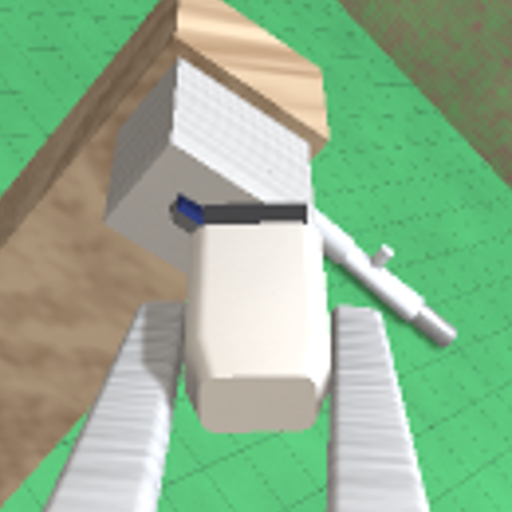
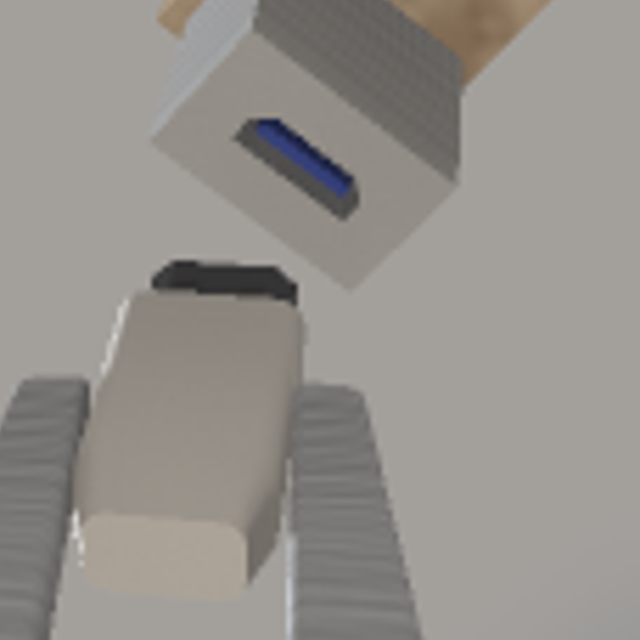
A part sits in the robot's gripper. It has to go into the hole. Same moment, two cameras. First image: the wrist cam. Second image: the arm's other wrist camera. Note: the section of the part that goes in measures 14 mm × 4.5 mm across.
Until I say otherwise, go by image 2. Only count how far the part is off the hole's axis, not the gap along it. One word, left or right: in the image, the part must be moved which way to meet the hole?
right

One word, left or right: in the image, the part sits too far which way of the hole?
left

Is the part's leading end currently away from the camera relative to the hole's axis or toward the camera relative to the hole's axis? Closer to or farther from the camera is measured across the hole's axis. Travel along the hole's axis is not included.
away

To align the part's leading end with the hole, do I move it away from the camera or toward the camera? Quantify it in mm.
toward, 9 mm

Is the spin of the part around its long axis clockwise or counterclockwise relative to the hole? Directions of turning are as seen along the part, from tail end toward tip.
counterclockwise

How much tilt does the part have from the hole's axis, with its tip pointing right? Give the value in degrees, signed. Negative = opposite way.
0
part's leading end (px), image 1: (254, 216)
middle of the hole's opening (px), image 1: (210, 229)
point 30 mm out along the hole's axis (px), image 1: (205, 362)
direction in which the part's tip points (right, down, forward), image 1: [-0.05, -0.41, 0.91]
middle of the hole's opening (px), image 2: (302, 164)
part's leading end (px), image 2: (225, 282)
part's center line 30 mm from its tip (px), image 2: (179, 487)
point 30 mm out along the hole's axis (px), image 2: (269, 345)
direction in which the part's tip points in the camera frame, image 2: [0.11, -0.41, 0.91]
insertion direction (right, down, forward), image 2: [0.11, -0.41, 0.91]
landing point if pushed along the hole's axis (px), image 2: (237, 230)
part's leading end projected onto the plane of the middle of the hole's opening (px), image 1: (254, 181)
